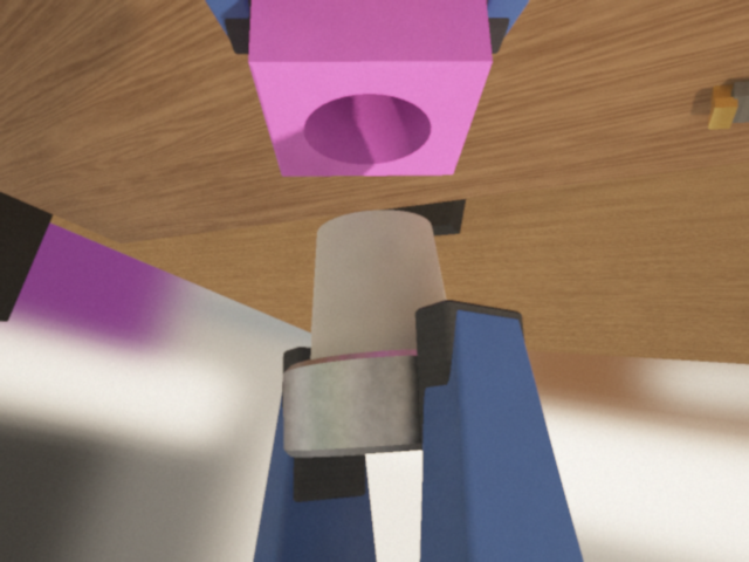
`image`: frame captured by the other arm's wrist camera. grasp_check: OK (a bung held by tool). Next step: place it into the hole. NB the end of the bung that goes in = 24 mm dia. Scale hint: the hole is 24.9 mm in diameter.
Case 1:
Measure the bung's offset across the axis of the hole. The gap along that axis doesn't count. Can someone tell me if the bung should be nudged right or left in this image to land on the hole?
It should be nudged left.
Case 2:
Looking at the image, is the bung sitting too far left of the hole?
No
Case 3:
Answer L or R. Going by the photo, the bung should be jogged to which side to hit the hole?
L
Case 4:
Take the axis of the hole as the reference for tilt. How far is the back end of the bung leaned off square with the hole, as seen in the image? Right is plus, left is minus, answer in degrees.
2.2°
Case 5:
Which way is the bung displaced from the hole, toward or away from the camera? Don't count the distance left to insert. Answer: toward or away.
toward
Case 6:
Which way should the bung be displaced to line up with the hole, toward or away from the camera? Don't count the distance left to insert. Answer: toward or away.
away
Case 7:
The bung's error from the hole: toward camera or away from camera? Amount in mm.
Toward camera, 1.6 mm.
